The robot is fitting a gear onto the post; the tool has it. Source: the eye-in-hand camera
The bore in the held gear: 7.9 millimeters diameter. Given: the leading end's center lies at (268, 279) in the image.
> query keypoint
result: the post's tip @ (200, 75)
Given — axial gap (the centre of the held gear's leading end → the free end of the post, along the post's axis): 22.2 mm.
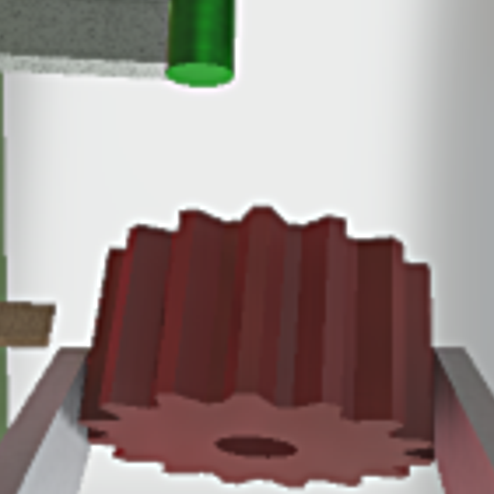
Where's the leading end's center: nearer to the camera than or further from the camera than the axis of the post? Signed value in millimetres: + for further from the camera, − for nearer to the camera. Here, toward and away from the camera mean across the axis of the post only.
0.3
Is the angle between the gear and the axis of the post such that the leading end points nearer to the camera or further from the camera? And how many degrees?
Further, 13 degrees
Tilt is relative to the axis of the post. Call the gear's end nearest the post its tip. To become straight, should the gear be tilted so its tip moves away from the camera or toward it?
It should be tilted so its tip moves toward the camera.
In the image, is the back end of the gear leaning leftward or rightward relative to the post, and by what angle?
Leftward, 4°
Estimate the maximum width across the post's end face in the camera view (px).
69 px
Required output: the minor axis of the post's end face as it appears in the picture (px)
24 px
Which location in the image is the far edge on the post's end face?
(200, 87)
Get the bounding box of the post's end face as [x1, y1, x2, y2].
[165, 63, 234, 87]
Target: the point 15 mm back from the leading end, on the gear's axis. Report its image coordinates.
(257, 428)
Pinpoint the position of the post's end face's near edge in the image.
(199, 63)
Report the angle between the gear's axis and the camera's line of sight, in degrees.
67 degrees
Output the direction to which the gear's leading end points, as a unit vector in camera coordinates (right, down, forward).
[0.07, -0.82, 0.56]
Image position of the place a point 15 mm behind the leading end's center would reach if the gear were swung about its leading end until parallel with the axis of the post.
(267, 433)
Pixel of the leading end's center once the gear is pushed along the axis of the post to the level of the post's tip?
(271, 78)
